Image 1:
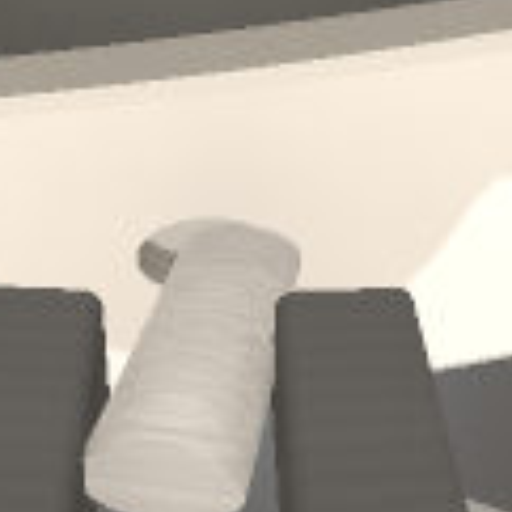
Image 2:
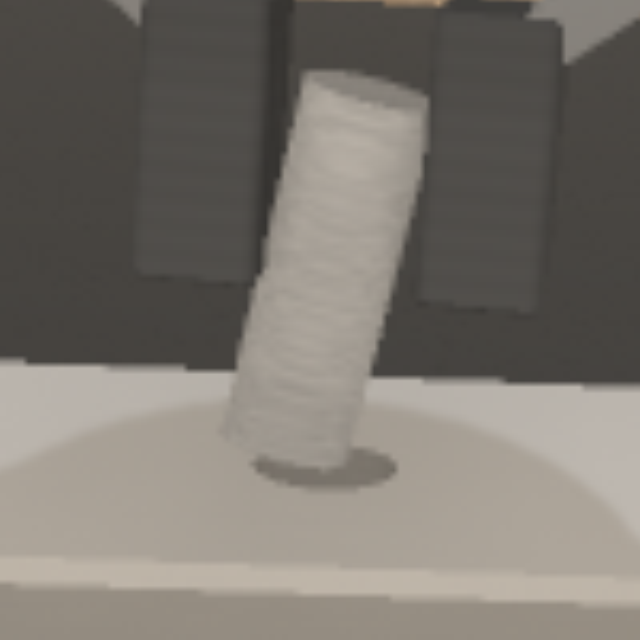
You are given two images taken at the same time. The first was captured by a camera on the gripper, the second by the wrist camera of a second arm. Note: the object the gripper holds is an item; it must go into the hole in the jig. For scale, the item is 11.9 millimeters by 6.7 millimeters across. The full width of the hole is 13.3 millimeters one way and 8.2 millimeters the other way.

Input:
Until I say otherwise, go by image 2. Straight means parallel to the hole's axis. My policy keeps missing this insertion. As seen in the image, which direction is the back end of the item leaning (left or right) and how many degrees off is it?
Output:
Right, 11 degrees

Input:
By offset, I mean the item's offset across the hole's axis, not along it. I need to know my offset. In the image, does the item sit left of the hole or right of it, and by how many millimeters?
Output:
Left of it, 4 mm

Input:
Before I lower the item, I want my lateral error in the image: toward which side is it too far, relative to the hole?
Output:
The left.

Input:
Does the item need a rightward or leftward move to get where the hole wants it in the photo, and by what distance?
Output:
Rightward, 4 mm

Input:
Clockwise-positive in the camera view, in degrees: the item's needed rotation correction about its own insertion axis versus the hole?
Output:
-8°
